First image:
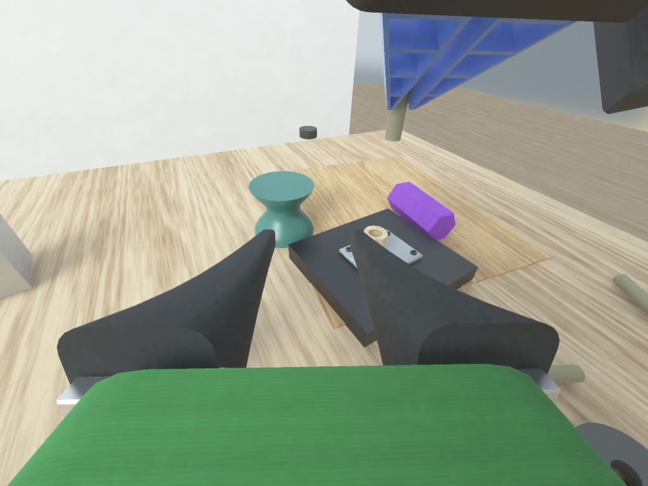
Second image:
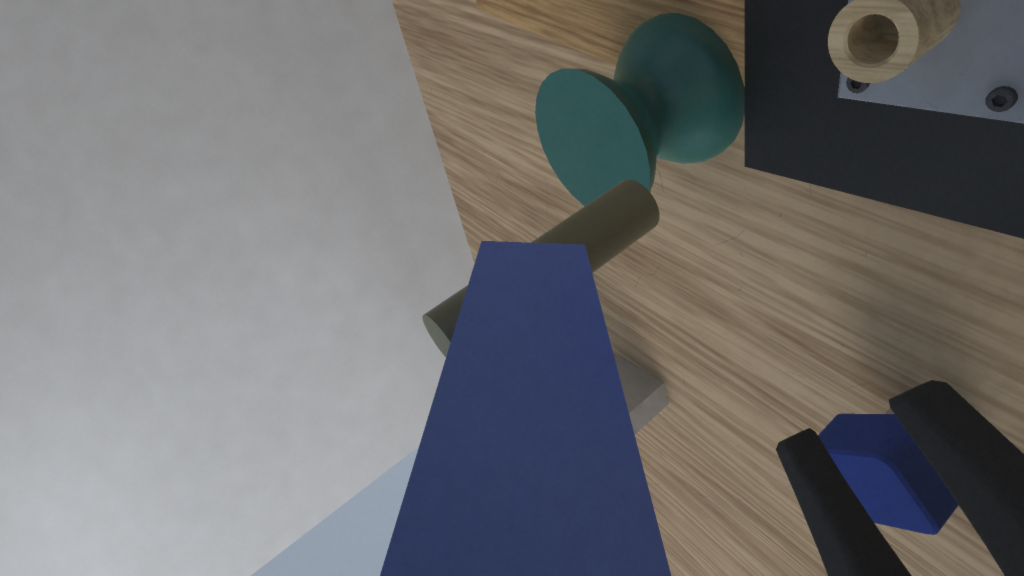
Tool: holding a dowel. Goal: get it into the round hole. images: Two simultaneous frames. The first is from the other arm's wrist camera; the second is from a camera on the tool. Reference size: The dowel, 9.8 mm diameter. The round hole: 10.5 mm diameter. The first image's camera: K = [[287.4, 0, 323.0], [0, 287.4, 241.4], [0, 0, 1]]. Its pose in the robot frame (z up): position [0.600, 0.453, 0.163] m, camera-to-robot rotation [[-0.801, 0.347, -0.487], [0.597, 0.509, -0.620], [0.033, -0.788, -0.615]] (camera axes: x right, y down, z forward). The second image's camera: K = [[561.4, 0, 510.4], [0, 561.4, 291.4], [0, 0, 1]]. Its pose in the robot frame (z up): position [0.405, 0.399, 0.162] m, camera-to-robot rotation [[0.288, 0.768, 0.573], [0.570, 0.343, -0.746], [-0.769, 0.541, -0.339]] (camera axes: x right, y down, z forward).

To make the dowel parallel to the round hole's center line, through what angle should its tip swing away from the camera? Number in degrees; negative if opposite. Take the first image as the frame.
0
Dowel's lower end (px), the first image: [392, 138]
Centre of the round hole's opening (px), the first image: [375, 232]
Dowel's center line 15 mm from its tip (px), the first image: [397, 113]
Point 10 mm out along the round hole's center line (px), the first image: [377, 221]
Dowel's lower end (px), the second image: [637, 205]
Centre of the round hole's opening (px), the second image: [870, 40]
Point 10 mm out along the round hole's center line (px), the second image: [844, 59]
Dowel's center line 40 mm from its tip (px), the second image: [449, 337]
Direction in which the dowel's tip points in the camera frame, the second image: [0.77, -0.54, 0.34]
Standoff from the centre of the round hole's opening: 73 mm
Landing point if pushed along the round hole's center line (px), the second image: [870, 40]
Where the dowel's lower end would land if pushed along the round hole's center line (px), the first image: [375, 232]
